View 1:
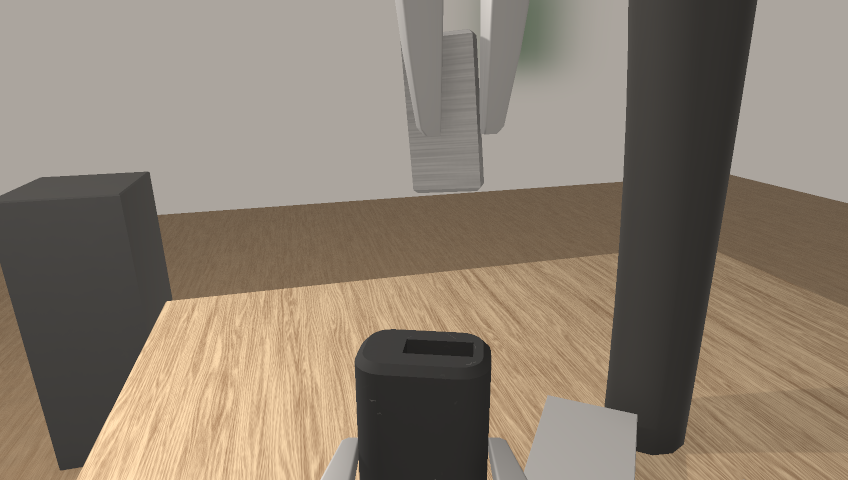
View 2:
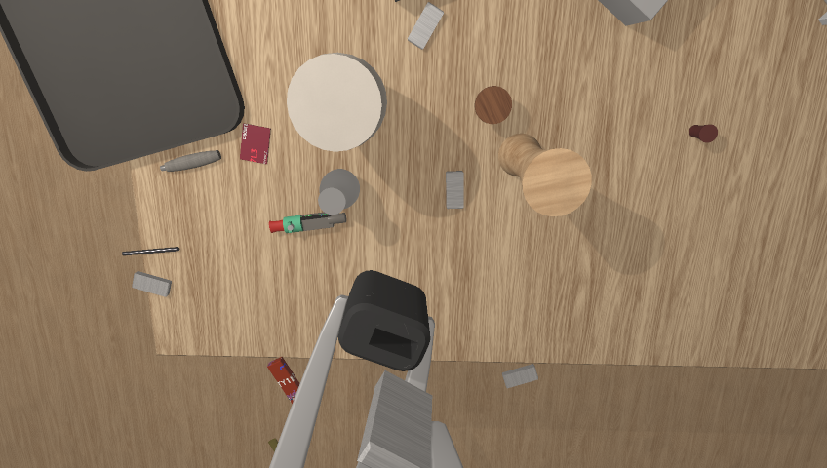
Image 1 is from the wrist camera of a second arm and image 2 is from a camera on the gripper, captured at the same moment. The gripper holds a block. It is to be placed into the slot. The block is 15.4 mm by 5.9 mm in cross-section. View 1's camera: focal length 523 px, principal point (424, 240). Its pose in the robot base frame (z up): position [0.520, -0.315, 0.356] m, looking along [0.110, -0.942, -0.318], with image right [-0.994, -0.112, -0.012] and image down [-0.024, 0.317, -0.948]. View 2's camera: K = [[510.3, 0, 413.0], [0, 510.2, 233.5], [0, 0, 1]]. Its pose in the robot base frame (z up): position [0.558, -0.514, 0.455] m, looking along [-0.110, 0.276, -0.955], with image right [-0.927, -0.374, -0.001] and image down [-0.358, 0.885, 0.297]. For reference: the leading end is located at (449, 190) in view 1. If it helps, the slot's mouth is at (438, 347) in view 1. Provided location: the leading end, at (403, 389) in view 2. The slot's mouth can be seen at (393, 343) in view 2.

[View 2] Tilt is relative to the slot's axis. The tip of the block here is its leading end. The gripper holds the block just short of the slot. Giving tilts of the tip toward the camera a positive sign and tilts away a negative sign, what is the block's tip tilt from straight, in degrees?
-2°
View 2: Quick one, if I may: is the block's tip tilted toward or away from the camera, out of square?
Away
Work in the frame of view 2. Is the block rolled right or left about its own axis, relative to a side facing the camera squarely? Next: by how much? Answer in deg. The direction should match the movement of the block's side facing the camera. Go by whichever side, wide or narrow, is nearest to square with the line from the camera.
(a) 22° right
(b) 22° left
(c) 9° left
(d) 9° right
a
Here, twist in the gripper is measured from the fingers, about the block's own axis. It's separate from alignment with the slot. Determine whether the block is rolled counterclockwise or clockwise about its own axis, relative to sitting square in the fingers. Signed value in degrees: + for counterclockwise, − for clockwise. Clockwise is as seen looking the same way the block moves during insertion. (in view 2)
-29
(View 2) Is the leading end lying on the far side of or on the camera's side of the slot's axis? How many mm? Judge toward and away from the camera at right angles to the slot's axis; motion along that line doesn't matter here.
Camera's side, 4.9 mm
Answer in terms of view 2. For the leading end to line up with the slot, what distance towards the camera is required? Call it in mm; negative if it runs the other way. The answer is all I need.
-4.9
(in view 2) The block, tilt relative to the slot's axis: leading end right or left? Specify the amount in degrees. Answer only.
Right, 4°
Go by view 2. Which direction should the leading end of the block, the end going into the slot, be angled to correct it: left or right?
left
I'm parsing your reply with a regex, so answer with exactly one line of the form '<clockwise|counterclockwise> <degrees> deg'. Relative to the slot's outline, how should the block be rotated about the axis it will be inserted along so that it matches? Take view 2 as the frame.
counterclockwise 7 deg
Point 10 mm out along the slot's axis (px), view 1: (439, 309)
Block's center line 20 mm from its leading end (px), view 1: (443, 100)
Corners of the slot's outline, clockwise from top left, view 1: (406, 339), (473, 342), (473, 356), (402, 353)
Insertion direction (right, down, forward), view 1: [0.00, 0.96, 0.28]
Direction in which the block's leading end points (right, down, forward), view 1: [0.08, 0.96, 0.27]
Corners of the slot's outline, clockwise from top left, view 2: (375, 327), (418, 342), (411, 359), (368, 344)
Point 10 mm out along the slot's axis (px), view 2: (392, 357)
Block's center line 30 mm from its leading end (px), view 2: (394, 457)
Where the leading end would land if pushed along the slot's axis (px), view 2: (403, 331)
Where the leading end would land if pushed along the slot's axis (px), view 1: (447, 336)
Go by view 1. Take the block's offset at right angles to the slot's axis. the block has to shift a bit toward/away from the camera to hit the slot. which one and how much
toward, 5.7 mm
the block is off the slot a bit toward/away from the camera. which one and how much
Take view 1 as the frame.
away, 5.7 mm
